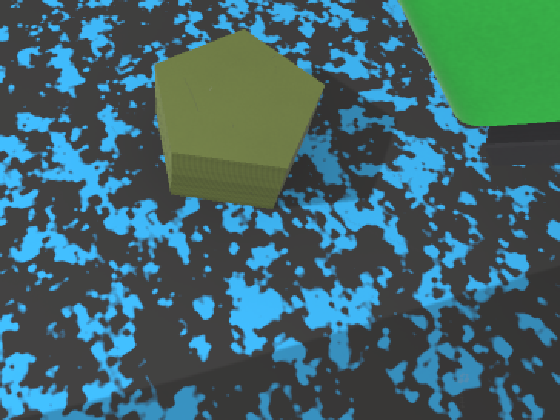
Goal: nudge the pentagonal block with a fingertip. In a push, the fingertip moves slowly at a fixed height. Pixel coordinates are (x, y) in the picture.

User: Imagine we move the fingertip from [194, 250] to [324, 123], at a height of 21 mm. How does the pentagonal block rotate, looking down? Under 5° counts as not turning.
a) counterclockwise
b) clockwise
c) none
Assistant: a
